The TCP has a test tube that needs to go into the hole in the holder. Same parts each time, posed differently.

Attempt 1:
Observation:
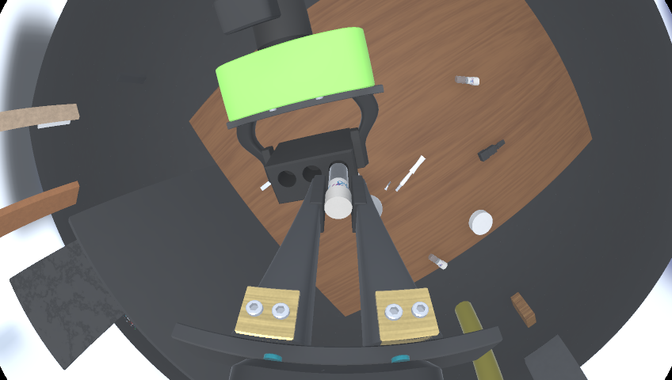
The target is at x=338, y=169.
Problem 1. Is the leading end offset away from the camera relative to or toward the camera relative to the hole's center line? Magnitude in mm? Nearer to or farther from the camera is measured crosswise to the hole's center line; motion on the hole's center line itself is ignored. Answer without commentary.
0 mm
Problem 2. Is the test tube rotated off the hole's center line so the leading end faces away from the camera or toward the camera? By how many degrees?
0 degrees
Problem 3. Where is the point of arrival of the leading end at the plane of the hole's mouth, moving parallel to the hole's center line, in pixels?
x=338, y=169
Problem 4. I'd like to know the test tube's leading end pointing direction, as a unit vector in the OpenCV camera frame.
[0.01, -0.54, 0.84]

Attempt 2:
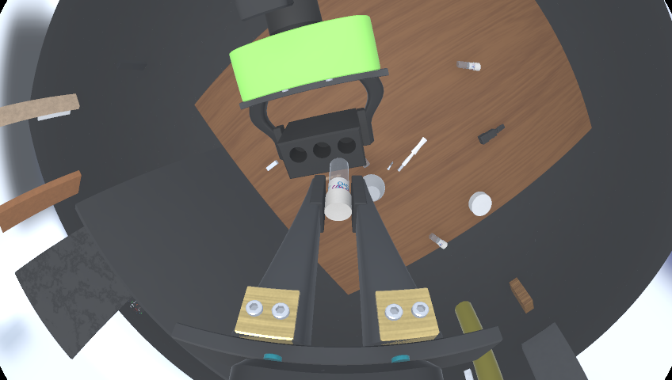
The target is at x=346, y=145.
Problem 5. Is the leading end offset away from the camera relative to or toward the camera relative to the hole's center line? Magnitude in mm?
away, 4 mm
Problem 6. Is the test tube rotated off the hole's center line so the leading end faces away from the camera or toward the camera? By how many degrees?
toward, 6 degrees
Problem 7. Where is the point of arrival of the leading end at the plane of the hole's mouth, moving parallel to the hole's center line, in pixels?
x=339, y=150
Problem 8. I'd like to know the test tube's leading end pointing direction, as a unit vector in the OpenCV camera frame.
[0.02, -0.68, 0.73]

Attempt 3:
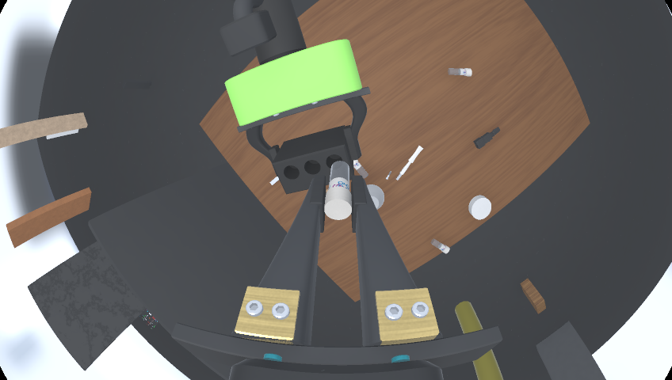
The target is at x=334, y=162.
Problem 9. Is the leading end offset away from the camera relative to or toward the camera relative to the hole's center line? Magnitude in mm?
toward, 11 mm
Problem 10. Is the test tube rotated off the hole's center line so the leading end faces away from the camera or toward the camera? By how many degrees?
toward, 2 degrees
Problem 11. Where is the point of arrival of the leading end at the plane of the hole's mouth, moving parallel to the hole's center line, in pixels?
x=340, y=149
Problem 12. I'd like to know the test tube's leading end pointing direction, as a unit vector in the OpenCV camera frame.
[0.04, -0.60, 0.80]

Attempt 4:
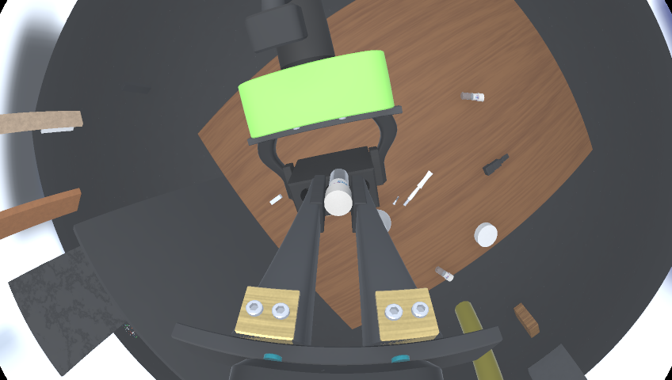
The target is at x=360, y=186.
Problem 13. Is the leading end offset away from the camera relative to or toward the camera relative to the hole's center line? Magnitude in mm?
toward, 11 mm
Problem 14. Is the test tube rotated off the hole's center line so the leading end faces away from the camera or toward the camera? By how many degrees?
away, 7 degrees
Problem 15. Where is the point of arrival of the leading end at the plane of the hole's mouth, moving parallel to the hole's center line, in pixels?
x=339, y=174
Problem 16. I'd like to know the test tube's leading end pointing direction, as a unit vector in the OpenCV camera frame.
[0.03, -0.38, 0.92]

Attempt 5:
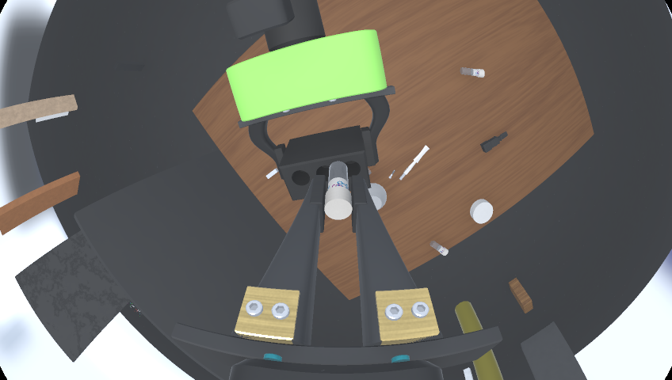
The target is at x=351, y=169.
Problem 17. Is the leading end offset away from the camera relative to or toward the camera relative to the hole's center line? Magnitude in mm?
toward, 6 mm
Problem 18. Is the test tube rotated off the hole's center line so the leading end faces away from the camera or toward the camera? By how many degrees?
away, 1 degree
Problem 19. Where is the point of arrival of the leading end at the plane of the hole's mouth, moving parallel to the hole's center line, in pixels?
x=338, y=162
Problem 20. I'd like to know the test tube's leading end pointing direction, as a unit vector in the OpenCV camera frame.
[0.01, -0.59, 0.81]

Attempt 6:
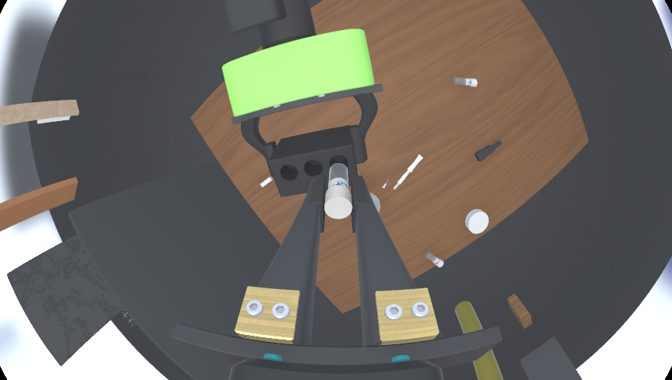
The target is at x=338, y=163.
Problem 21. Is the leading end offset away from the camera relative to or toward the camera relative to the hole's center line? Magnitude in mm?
0 mm
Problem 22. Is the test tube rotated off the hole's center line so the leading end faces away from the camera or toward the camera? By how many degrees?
0 degrees
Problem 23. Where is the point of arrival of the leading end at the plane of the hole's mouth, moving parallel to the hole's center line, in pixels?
x=338, y=163
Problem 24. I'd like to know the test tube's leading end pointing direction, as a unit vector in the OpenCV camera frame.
[0.01, -0.54, 0.84]

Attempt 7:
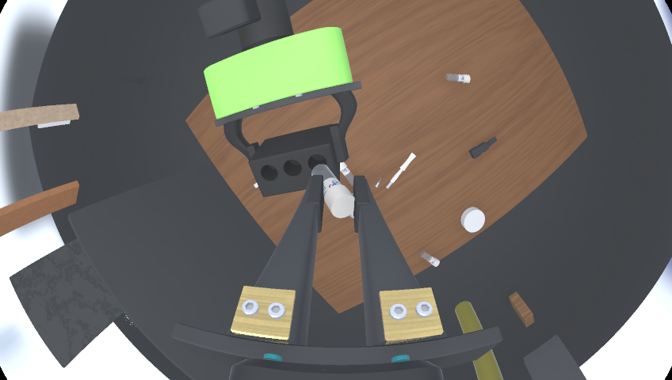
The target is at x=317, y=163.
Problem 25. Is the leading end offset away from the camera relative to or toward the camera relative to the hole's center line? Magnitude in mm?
away, 1 mm
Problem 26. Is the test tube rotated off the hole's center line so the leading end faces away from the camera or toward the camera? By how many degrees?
away, 5 degrees
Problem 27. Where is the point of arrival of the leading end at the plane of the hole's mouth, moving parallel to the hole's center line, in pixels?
x=321, y=164
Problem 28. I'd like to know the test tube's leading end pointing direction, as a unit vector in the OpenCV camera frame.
[-0.36, -0.50, 0.79]

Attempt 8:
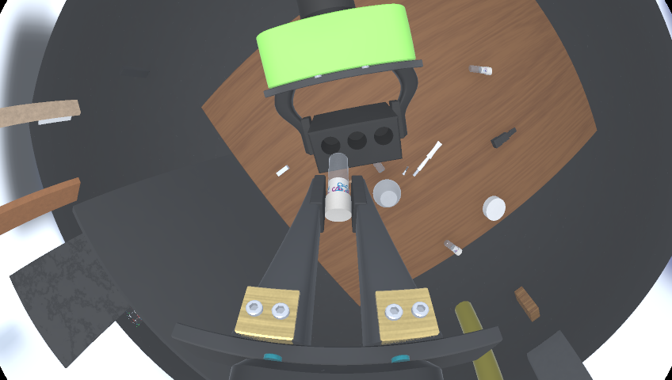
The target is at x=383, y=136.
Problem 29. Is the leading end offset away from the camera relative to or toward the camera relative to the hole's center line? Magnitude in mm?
away, 3 mm
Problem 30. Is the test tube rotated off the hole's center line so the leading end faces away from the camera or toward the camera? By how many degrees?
toward, 20 degrees
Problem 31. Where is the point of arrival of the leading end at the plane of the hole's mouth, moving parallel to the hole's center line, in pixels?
x=338, y=150
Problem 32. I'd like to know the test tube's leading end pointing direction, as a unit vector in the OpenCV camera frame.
[0.01, -0.81, 0.59]
